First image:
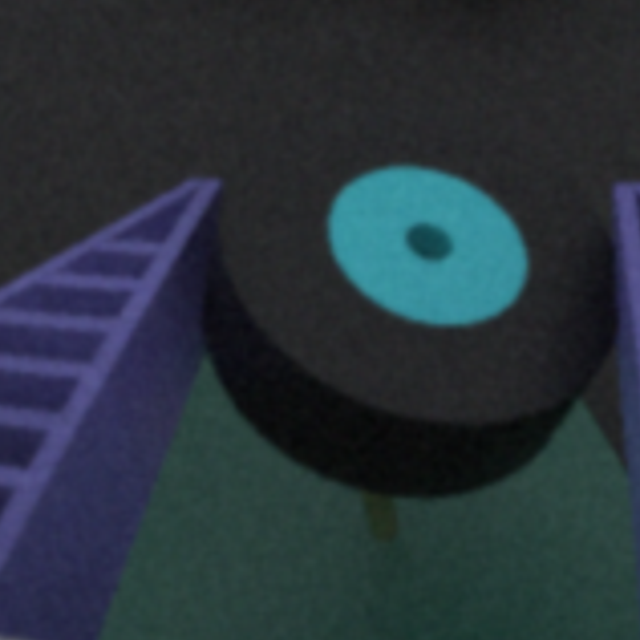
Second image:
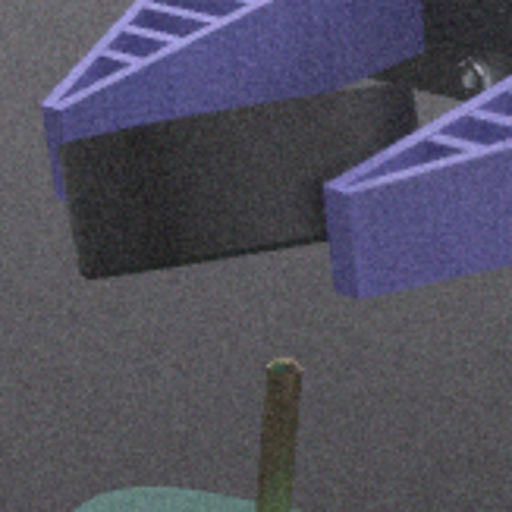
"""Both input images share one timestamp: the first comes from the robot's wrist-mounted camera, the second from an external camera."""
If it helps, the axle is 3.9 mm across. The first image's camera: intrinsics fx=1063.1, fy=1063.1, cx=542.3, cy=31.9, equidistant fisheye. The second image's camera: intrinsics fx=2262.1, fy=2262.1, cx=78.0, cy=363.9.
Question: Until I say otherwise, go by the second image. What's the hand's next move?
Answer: Tilt the held roller's tail end 14 degrees right and 14 degrees to the near side, pivoting on its lower end. Shift the held roller 4 mm right and 4 mm to the near side. Then slide it straight on.
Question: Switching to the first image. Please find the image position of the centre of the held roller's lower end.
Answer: (391, 333)
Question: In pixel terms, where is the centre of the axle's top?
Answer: (352, 395)
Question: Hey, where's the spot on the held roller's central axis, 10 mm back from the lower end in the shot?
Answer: (416, 274)
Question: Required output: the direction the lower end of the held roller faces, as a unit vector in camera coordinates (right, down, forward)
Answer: [-0.34, 0.77, 0.55]
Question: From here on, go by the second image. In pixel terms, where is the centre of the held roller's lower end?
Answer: (256, 250)
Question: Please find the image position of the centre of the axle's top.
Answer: (285, 360)
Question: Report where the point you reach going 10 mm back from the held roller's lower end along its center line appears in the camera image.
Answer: (241, 159)
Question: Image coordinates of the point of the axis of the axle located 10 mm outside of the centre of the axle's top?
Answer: (292, 272)
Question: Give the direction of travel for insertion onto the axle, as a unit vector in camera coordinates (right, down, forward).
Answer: [-0.05, 0.95, 0.31]
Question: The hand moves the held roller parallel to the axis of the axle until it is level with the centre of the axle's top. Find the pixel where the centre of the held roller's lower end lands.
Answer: (248, 347)
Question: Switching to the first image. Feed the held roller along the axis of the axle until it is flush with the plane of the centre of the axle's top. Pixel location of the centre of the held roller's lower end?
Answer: (401, 395)
